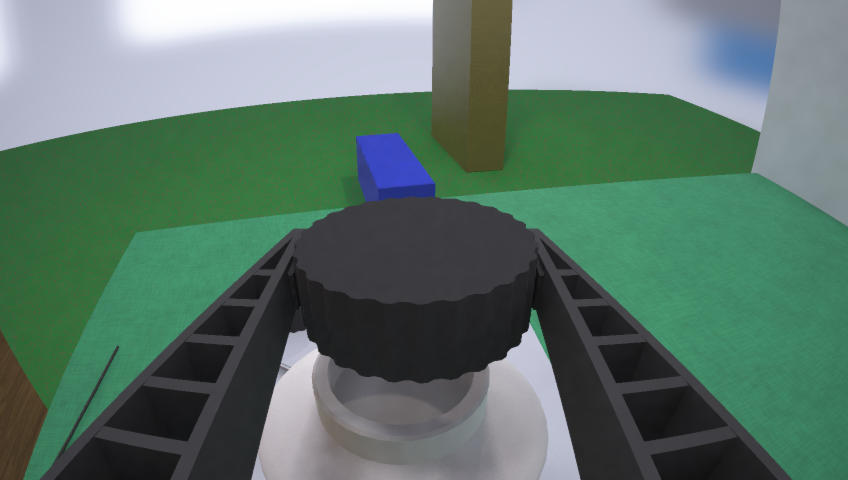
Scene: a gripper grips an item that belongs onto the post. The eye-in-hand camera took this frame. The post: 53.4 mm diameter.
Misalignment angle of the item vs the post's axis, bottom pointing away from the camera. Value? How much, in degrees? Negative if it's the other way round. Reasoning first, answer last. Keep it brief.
If it were straight, the item would be seen about 52° from end-on
It's seen about 57° from end-on
Its tail end leans 57 - 52 = 5° farther from the camera, so its bottom points closer to the camera
Answer: -5

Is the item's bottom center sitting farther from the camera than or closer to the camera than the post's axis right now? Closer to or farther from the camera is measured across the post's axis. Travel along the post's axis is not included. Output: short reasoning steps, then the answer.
Bottom at (416, 306), post at (400, 367)
Gap along the axis ≈ 24.4 mm
Pushed straight on, it lands at (416, 371)
Its miss has a component of 4.6 px closer to the camera
Scale that way ≈ 2.37 px/mm
Offset = 4.6 / 2.37 = 1.9 mm
Answer: closer

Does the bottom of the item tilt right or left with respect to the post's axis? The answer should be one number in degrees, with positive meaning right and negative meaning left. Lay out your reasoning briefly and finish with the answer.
Bottom at (416, 306)
10 mm back along its center line: (416, 273)
If it were straight, that would be at (416, 275)
The difference has a component of 0.8 px left
At about 3.97 px/mm, that's 0.8 / 3.97 = 0.2 mm
Its tail end leans asin(0.2 / 10) = 1° that way, so its bottom points right
Answer: +1

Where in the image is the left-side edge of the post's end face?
(315, 366)

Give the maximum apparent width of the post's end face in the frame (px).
171 px

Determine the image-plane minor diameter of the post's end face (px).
121 px

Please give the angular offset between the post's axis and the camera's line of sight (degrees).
45°

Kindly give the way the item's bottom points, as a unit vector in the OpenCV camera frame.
[0.02, 0.91, 0.41]
